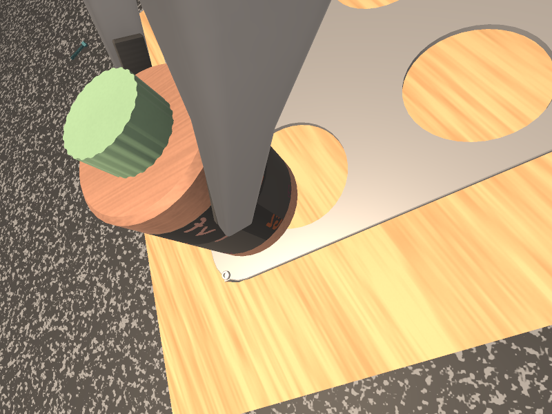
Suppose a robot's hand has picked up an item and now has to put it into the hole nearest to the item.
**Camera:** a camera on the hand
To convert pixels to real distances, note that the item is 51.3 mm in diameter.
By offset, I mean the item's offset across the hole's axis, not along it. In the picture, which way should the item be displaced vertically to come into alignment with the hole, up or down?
Up
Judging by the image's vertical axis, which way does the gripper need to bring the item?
Up
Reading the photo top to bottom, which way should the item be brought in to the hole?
Toward the top
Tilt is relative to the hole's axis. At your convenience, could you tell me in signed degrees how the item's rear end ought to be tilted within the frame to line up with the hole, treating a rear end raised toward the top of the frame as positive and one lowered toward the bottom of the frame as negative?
-2°
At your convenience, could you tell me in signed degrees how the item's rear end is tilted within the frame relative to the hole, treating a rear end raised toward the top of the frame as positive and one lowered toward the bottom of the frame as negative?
+2°
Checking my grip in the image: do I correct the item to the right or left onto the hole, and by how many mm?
Right, 17.5 mm
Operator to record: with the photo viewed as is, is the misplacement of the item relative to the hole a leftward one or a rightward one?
Leftward
